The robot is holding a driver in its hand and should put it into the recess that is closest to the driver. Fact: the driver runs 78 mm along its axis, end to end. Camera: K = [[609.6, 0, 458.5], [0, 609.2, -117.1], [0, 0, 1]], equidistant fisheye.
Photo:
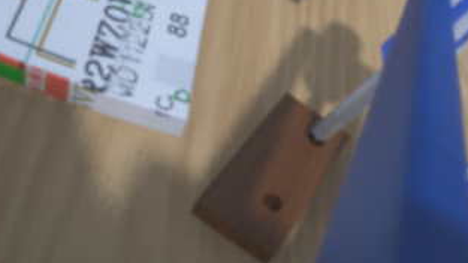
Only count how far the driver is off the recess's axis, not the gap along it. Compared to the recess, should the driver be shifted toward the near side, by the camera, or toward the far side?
Toward the far side, 1.8 mm.

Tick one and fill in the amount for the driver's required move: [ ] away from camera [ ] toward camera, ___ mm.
Away from camera, 1.8 mm

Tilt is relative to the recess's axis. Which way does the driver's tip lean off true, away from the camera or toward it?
Toward

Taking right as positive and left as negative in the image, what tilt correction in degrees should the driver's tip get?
12°

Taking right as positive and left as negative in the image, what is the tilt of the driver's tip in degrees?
-12°

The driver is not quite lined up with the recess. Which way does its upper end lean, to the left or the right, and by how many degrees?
To the right, 12°

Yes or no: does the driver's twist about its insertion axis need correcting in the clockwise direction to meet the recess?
Yes

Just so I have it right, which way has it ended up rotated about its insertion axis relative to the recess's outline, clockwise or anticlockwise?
Anticlockwise

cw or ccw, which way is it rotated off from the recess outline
ccw
